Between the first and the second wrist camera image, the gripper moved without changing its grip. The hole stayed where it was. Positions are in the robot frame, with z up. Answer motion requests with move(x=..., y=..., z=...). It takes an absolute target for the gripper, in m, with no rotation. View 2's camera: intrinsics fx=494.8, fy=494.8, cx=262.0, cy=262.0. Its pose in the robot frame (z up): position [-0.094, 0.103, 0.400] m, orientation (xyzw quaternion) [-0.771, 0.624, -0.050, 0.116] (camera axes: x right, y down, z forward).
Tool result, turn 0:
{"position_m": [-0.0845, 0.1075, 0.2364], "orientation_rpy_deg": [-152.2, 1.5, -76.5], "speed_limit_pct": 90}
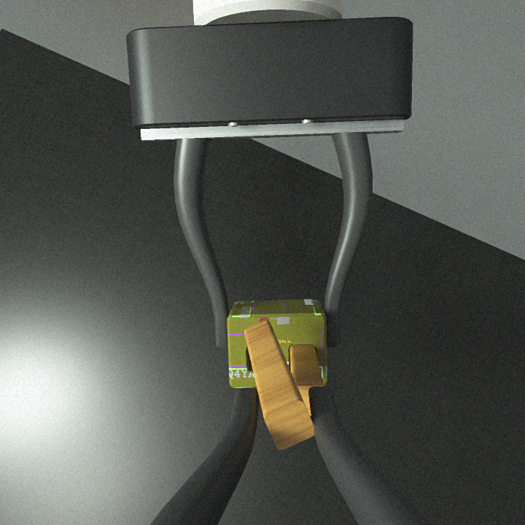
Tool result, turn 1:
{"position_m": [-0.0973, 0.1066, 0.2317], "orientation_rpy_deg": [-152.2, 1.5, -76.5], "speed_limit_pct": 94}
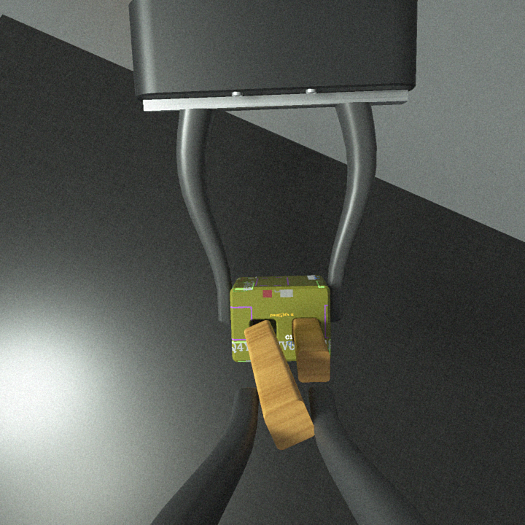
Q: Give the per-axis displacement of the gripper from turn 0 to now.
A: [-0.0128, -0.0009, -0.0047]
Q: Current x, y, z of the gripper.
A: [-0.0973, 0.1066, 0.2317]
